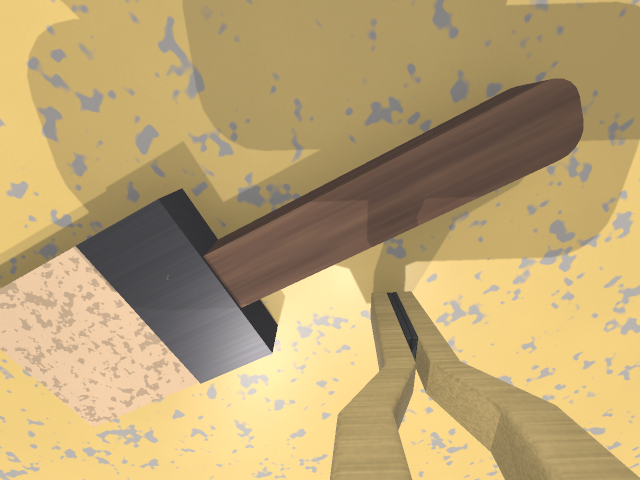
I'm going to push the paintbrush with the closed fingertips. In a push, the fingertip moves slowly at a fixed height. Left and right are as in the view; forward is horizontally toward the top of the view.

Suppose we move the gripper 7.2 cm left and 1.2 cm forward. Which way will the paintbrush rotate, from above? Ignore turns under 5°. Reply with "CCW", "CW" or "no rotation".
no rotation

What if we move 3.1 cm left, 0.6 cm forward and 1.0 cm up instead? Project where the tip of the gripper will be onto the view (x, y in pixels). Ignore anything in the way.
[286, 308]

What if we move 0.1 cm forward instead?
[390, 303]
